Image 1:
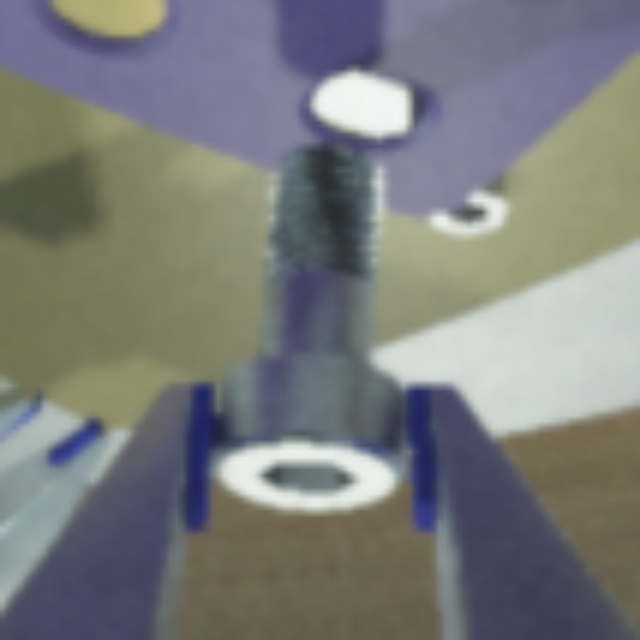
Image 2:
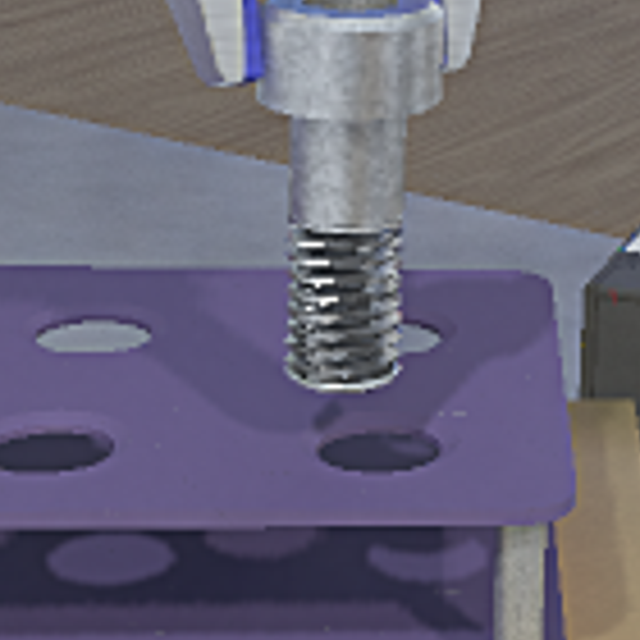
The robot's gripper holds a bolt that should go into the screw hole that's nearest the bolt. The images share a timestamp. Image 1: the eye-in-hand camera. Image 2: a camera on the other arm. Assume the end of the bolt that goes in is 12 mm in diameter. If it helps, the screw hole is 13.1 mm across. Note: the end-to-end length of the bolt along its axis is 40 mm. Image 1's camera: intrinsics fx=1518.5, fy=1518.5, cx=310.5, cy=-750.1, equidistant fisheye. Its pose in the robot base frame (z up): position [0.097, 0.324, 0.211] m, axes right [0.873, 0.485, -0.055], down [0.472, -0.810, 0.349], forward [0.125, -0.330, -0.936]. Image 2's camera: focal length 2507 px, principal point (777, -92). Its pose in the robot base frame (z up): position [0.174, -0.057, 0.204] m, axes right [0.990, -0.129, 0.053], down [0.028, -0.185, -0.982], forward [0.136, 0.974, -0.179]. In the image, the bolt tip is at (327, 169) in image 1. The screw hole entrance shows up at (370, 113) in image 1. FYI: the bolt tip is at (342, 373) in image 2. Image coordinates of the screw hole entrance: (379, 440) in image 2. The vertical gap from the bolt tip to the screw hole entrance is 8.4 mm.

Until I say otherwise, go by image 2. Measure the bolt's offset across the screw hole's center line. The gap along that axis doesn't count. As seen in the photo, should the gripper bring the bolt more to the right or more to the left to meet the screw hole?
It should bring it more to the right.
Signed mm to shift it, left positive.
-4.0 mm
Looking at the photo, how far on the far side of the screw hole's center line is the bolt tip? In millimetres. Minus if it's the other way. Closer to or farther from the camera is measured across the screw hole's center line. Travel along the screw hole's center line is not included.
-2.4
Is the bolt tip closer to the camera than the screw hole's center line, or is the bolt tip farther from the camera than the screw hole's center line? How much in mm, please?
2.4 mm closer
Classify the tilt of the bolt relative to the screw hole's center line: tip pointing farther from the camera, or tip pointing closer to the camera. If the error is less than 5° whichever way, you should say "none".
none
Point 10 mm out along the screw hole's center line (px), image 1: (368, 181)
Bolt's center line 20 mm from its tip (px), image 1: (318, 316)
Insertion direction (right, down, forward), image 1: [0.05, -0.35, 0.94]
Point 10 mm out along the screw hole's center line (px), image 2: (381, 350)
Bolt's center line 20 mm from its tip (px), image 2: (346, 188)
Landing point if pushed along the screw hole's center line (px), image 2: (340, 450)
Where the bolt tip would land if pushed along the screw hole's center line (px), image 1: (330, 113)
